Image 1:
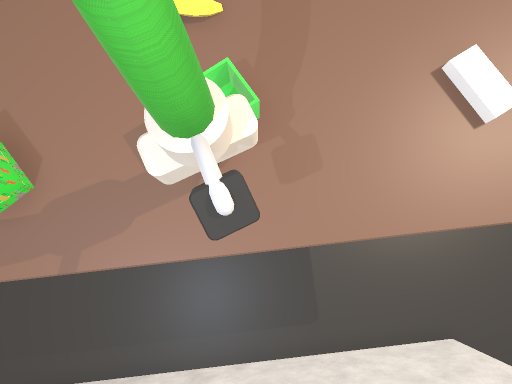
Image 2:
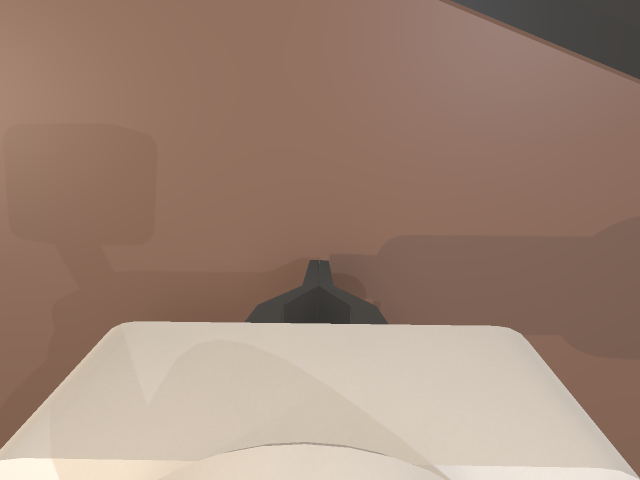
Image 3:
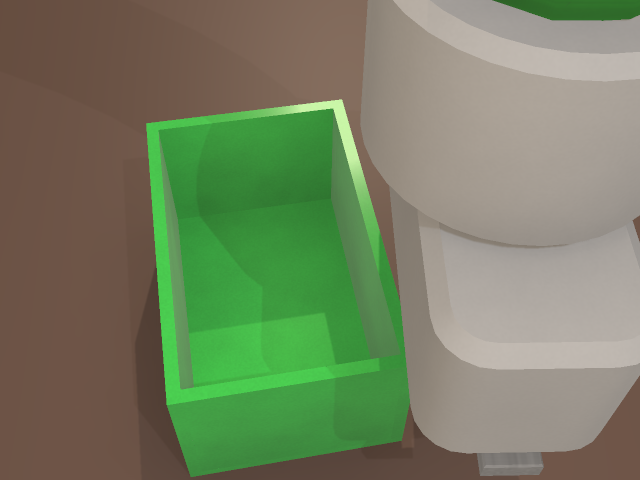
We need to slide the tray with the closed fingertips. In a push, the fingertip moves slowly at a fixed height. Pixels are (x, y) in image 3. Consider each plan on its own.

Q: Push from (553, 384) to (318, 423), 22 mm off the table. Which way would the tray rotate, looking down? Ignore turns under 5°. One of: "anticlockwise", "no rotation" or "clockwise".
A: clockwise

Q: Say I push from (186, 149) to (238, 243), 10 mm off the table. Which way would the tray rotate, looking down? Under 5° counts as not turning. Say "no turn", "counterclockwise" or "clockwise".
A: no turn
